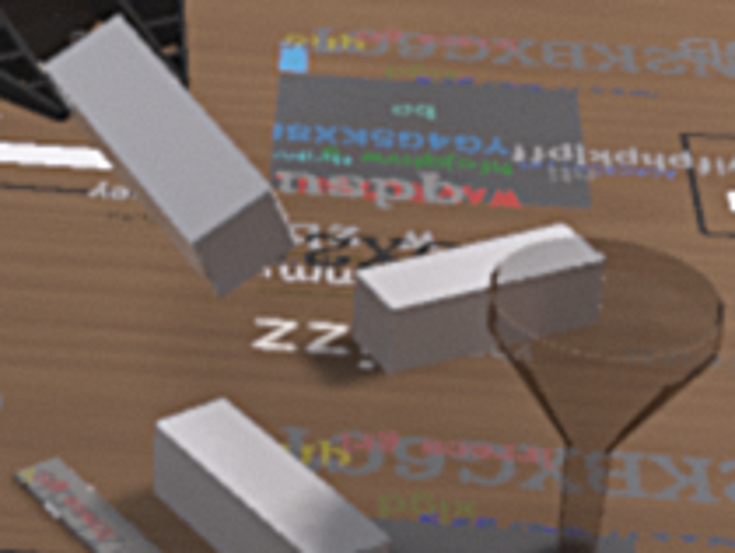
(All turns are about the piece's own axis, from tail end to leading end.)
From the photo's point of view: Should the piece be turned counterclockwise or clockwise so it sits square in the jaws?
Clockwise
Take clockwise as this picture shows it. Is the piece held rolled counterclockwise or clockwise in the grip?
Counterclockwise
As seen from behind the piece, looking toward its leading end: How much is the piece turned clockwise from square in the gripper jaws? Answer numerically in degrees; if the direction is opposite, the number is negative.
28
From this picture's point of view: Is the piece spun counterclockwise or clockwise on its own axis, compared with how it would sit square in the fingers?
Counterclockwise
